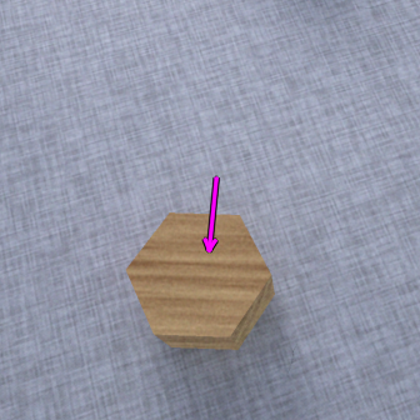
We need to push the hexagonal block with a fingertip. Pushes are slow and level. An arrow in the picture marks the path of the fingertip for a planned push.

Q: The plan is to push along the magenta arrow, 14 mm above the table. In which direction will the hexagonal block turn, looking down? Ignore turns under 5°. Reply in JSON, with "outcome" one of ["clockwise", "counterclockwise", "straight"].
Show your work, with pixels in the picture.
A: The push goes from (216, 178) to (209, 250).
In the picture, it goes mostly down.
The center of mass is at (204, 282).
The push's line passes through the center of mass.
Pushing down, through the center of mass, slides it with almost no turn.
Answer: {"outcome": "straight"}
